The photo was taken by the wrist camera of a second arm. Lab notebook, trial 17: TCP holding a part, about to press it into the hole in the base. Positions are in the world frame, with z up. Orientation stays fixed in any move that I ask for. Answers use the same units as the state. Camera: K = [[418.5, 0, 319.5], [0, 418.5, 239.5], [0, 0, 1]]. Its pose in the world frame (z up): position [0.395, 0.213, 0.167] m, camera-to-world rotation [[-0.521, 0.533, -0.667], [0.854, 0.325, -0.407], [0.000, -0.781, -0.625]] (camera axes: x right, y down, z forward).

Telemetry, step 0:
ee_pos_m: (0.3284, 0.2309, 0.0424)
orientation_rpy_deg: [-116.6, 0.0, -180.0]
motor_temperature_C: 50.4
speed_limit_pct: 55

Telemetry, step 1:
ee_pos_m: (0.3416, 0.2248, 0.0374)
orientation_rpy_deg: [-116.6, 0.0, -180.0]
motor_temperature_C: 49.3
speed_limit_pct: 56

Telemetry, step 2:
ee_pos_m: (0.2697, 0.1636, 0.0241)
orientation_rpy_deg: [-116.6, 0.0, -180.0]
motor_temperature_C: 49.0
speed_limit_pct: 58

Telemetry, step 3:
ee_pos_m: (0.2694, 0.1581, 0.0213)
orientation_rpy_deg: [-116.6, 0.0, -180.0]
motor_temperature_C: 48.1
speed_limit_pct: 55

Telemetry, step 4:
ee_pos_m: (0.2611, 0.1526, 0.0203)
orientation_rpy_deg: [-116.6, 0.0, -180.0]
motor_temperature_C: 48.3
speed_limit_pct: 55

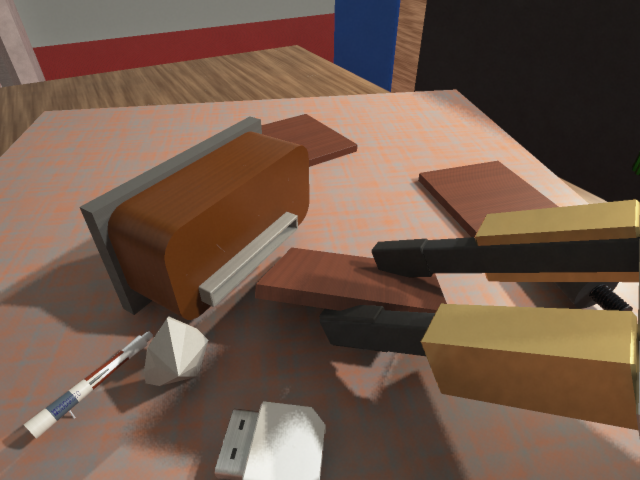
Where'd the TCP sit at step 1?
(0.3416, 0.2248, 0.0374)
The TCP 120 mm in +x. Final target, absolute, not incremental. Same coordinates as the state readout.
(0.3811, 0.1526, 0.0203)
